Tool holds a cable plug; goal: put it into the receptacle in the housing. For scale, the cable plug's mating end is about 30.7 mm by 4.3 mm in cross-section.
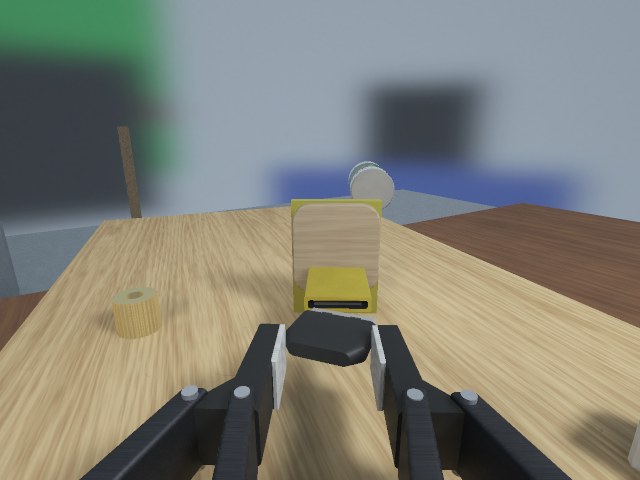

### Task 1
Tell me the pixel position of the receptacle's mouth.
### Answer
(337, 304)

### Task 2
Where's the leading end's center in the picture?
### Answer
(343, 316)

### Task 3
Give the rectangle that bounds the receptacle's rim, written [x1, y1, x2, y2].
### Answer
[307, 300, 368, 308]

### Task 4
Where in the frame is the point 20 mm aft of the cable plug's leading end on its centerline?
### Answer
(328, 337)

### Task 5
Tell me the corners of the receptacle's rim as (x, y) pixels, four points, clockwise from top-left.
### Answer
(307, 300), (368, 300), (367, 308), (307, 308)

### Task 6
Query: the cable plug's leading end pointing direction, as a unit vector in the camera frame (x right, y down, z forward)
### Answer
[0.35, -0.25, 0.90]

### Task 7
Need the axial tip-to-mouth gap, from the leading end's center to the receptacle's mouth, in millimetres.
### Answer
19

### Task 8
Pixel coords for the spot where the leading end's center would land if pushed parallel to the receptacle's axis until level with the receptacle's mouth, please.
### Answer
(342, 298)

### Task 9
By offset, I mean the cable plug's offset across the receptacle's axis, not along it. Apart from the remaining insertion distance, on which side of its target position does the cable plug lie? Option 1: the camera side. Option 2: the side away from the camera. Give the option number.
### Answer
1

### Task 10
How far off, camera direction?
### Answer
3 mm too close to the camera.

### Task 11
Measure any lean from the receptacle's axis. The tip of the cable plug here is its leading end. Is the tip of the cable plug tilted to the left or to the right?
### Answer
The tip is tilted to the right.

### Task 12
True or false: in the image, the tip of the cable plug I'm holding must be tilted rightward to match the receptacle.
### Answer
False
